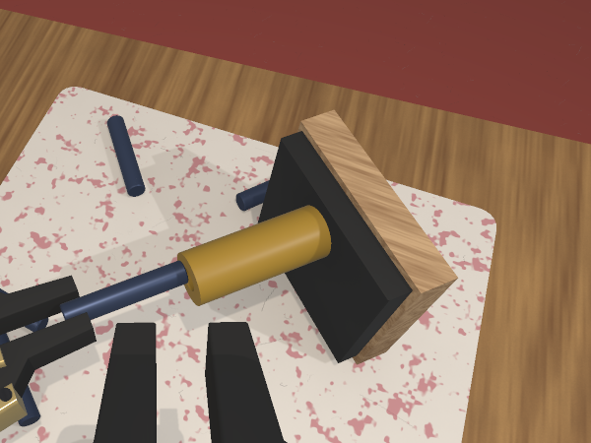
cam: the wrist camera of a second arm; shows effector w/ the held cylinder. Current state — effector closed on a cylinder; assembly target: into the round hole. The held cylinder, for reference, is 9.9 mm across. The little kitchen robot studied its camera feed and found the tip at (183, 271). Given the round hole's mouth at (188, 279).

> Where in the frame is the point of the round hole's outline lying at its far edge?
(185, 280)

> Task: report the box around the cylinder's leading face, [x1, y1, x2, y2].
[179, 261, 188, 281]

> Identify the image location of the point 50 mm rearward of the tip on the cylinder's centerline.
(65, 316)

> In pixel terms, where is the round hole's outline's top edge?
(184, 267)

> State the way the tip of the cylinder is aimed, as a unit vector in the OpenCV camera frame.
[0.92, -0.35, 0.18]

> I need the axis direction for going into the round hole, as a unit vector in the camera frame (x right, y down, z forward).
[0.92, -0.35, 0.18]

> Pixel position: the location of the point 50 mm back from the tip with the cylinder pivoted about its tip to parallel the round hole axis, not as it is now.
(65, 316)

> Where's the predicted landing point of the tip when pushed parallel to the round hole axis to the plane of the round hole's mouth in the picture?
(184, 271)

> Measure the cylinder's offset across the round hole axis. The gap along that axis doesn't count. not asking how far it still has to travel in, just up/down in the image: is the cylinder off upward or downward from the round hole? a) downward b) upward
b

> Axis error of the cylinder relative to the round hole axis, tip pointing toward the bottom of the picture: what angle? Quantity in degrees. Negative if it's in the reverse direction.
0

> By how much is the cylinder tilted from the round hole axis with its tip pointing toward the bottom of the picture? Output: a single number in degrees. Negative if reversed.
0
